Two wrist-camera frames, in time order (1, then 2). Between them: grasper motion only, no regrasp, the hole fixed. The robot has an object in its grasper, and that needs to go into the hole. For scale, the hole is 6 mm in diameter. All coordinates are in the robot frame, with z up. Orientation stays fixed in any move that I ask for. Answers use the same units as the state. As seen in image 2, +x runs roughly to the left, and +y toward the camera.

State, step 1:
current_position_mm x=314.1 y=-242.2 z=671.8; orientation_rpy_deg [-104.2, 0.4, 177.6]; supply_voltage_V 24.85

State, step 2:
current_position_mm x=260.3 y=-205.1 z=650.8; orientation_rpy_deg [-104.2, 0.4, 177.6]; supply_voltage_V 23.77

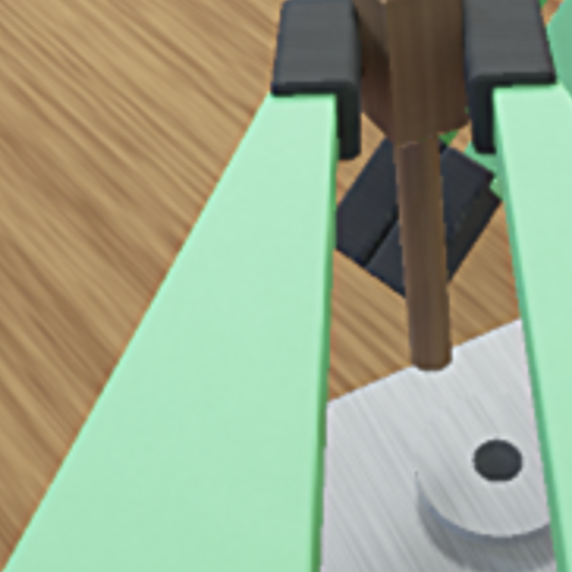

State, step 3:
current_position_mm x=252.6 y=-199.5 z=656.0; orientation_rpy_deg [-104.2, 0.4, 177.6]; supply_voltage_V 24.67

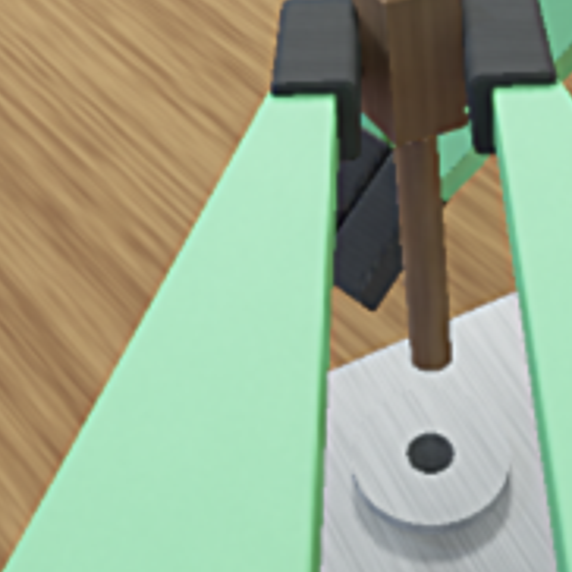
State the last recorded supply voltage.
24.67 V
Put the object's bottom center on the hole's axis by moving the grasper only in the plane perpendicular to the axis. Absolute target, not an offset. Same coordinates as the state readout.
x=253.4 y=-199.6 z=656.0
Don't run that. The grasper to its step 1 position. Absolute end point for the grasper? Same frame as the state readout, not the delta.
x=314.1 y=-242.2 z=671.8
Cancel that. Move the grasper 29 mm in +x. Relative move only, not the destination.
x=29.0 y=0.0 z=0.0
